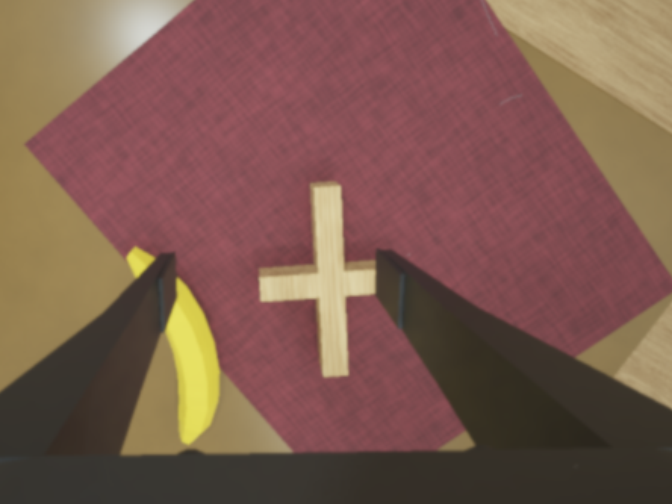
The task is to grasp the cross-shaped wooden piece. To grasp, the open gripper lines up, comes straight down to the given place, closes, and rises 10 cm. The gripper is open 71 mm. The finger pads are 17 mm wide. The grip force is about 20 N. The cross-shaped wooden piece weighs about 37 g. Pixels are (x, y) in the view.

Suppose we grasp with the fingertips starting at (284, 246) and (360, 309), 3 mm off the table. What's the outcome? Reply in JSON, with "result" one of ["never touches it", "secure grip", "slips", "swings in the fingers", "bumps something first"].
{"result": "secure grip"}
